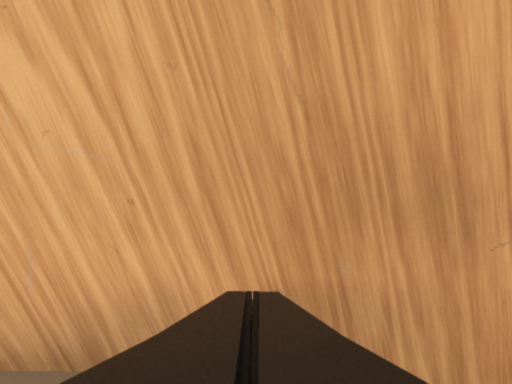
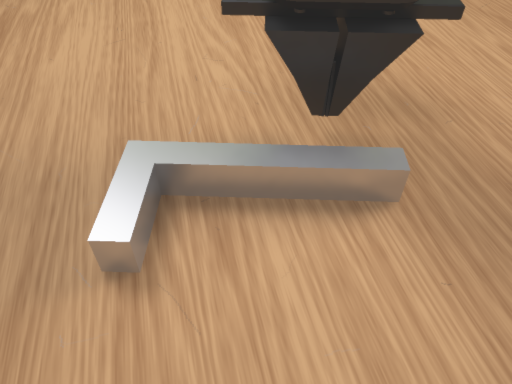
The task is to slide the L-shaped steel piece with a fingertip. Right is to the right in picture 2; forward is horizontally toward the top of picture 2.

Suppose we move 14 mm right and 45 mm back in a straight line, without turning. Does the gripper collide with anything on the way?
Yes
